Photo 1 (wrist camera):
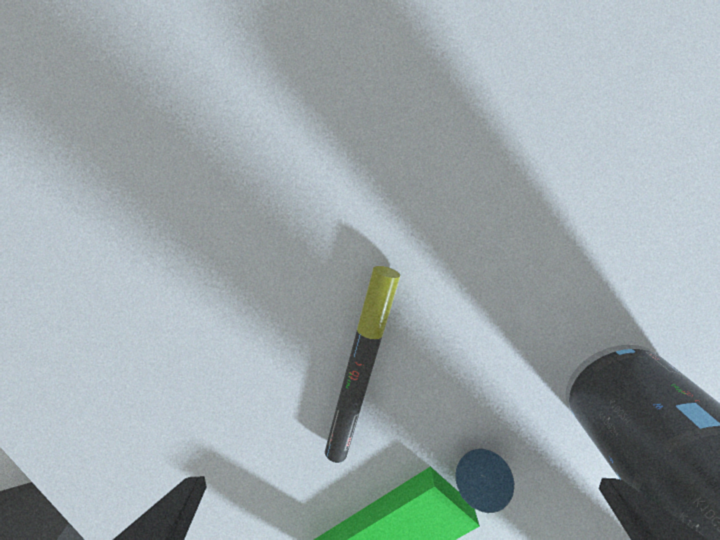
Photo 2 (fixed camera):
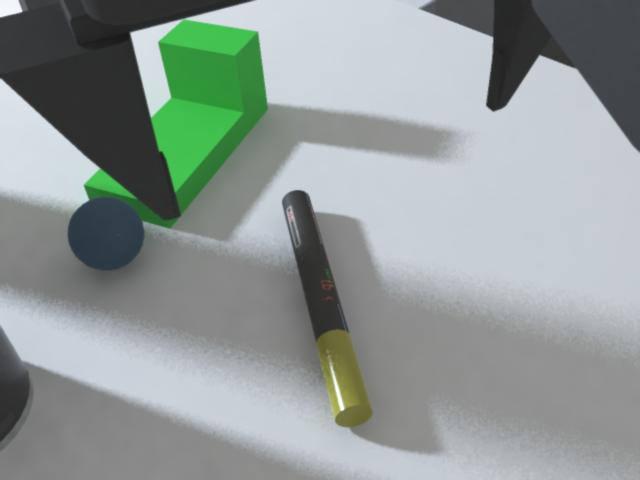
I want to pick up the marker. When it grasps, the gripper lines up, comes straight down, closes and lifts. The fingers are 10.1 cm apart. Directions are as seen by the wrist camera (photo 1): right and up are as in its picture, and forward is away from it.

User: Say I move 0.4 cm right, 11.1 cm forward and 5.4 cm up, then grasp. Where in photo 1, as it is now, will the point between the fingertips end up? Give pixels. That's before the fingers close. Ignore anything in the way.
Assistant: (386, 270)

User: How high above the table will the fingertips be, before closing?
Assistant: 1.4 cm

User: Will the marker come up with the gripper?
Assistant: No
